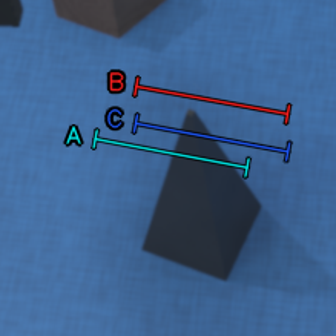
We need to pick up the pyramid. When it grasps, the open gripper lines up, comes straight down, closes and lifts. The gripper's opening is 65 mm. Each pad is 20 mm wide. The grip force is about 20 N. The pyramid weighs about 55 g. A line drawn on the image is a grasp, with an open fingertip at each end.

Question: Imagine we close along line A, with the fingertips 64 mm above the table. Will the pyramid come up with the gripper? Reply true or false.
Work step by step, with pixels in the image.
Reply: Open fingertips: (95, 139) and (247, 167)
Way in: clear.
The fingers overlap it by 31 mm from their tips.
Width at the pads: 17 mm
Once gripped, the pads press on it about 10° from head-on.
Weight: about 55 g
Center of mass: (199, 200), 0 mm horizontally from the middle of where it's gripped
The pads can hold that.
Answer: true
